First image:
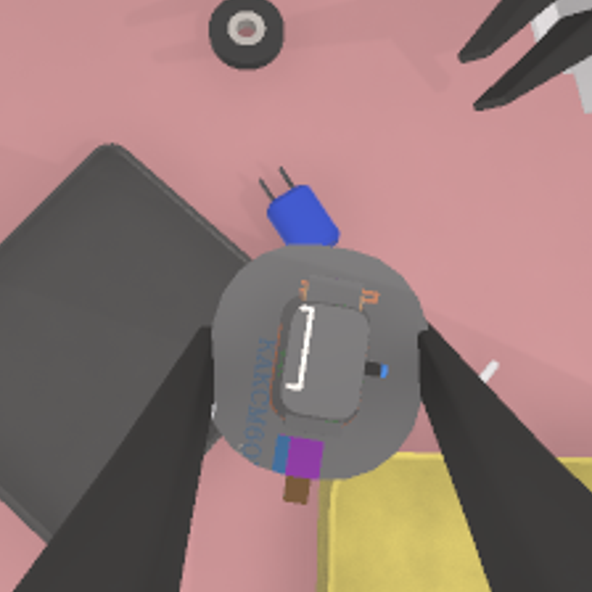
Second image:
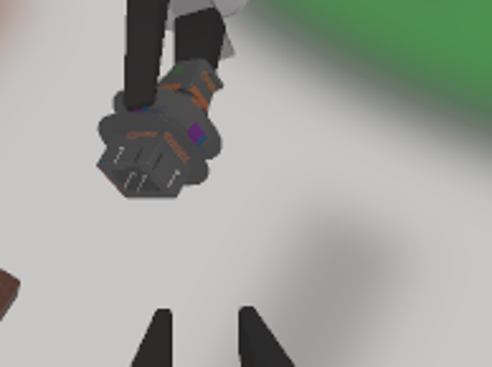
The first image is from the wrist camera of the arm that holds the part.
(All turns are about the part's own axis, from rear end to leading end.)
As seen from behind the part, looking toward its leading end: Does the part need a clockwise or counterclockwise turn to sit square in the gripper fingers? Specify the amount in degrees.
Counterclockwise, 10°

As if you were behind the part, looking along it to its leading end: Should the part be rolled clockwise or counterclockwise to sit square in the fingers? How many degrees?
Counterclockwise, 10°

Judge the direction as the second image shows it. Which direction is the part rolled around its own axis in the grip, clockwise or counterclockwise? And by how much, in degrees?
Counterclockwise, 10°
